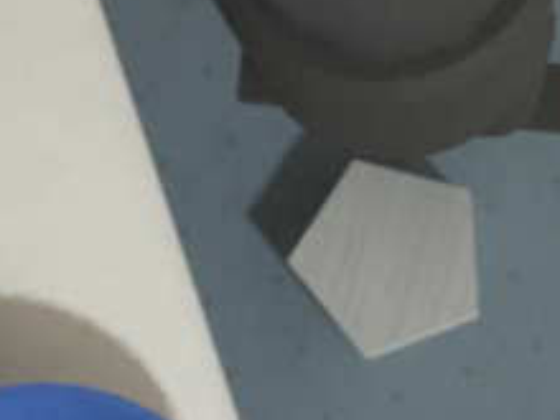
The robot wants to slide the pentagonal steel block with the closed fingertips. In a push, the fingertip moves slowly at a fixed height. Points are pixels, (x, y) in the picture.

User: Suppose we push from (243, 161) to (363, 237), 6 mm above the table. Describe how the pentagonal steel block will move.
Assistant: It slides along with almost no turn.
